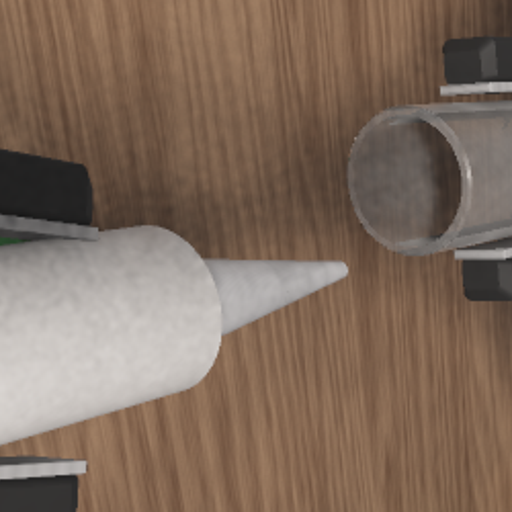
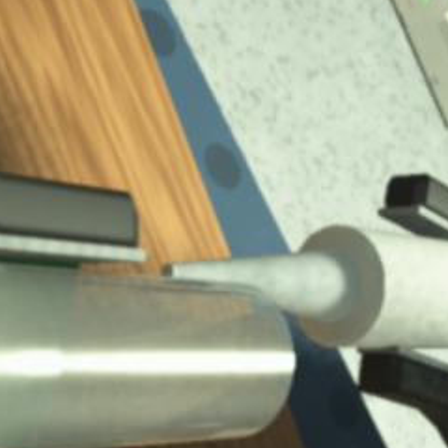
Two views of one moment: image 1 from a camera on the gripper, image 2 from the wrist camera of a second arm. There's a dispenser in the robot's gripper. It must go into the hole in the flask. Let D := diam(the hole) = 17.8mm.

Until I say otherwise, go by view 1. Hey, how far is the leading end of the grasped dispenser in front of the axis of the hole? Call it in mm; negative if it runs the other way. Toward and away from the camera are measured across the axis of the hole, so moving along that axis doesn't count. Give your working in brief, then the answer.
View 1: tip at (340, 269), hole at (406, 181)
View 2: tip at (167, 271), hole at (235, 359)
Let g be the gap along the axis, d the offset away from view 1's camera, and s the offset downward in view 1
s ≈ 10.3 mm
In view 1 it looks 10.8 mm out along the axis: 0.59 g + 0.81 d - 0.04 s = 10.8
In view 2 it looks -8.7 mm out along the axis: 0.71 g - 0.7 d + 0.09 s = -8.7
Solving: g = 0.1 mm, d = 13.8 mm
Answer: -13.8
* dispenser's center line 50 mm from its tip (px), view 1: (38, 335)
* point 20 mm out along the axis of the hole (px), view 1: (308, 194)
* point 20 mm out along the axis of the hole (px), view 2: (338, 359)
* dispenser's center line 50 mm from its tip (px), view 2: (399, 291)
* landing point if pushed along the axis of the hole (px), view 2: (166, 271)
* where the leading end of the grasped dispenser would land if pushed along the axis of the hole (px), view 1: (341, 269)
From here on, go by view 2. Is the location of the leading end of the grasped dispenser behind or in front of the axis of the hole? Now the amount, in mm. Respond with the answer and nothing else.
behind, 13.0 mm
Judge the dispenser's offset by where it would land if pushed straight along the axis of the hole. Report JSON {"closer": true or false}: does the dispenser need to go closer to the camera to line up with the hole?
{"closer": true}
